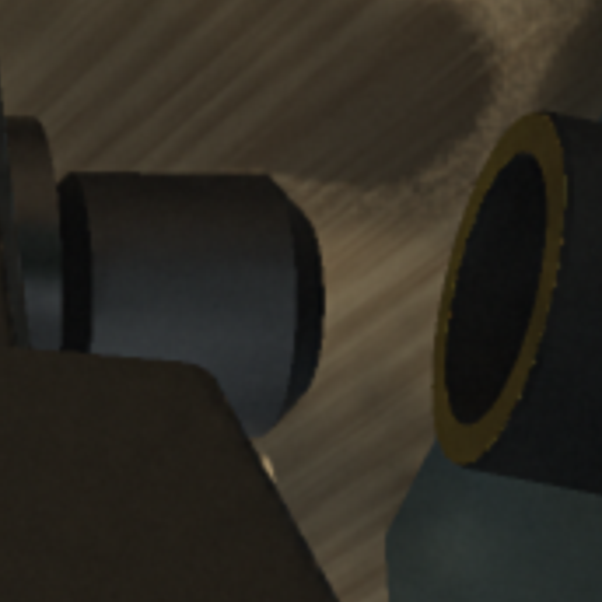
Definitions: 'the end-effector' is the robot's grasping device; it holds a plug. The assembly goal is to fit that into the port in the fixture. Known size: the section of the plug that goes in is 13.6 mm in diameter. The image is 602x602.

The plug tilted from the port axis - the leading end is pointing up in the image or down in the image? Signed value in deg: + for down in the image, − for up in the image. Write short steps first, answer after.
Leading end at (298, 305)
10 mm back along its center line: (106, 304)
If it were straight, that would be at (108, 268)
The difference has a component of 35.7 px down in the image
At about 19.5 px/mm, that's 35.7 / 19.5 = 1.8 mm
Its back end leans asin(1.8 / 10) = 10° that way, so its leading end points up in the image
Answer: -10
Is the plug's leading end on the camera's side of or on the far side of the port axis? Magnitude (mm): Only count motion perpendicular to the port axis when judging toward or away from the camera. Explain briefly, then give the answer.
Leading end at (298, 305), port at (494, 289)
Gap along the axis ≈ 8.9 mm
Pushed straight in, it lands at (467, 339)
Its miss has a component of 15.6 px away from the camera
Scale that way ≈ 5.8 px/mm
Offset = 15.6 / 5.8 = 2.7 mm
Answer: Far side, 2.7 mm
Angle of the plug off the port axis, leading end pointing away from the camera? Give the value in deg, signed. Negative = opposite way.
+4
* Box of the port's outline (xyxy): [445, 151, 547, 425]
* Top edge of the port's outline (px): (524, 151)
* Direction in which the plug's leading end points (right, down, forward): [1.00, 0.00, 0.06]
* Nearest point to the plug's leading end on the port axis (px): (321, 255)
